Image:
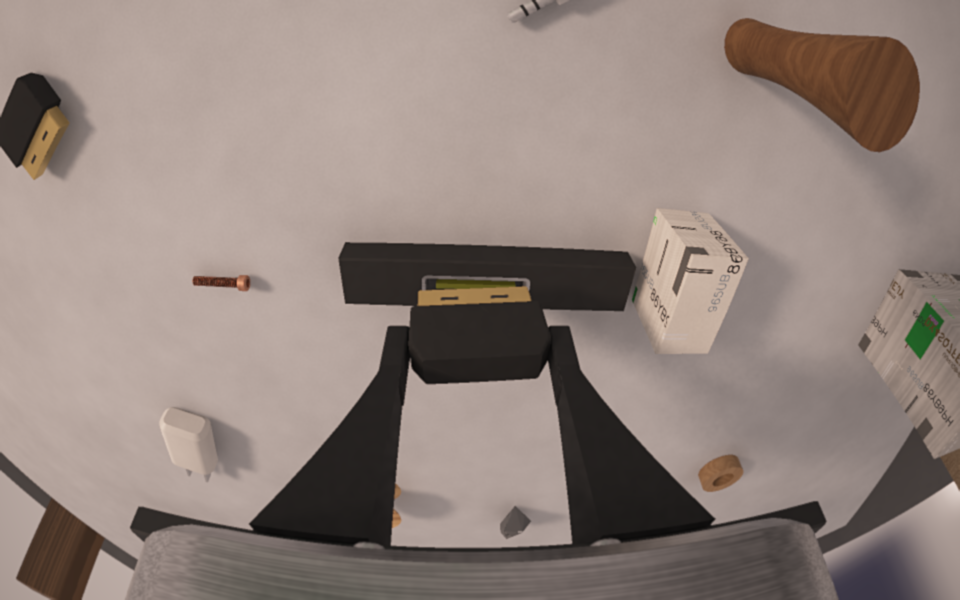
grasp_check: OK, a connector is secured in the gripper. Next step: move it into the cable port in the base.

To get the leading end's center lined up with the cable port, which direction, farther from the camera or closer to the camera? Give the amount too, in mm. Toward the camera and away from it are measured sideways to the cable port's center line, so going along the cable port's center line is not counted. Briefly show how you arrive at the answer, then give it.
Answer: Leading end at [473, 296], cable port at [475, 288]
Gap along the axis ≈ 12.2 mm
Pushed straight in, it lands at [472, 274]
Its miss has a component of 14.1 px closer to the camera
Scale that way ≈ 2.53 px/mm
Offset = 14.1 / 2.53 = 5.6 mm
So: 5.6 mm farther

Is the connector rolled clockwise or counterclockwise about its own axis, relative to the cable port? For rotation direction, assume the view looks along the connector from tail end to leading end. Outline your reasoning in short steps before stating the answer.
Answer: Across its leading end, its midline runs from [418, 299] to [527, 294]
Matched to the cable port, that would run from [418, 297] to [526, 296]
So it's rolled about 2° counterclockwise
So: Counterclockwise
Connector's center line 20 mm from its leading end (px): [478, 341]
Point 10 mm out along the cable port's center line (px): [476, 307]
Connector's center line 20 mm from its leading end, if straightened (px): [473, 341]
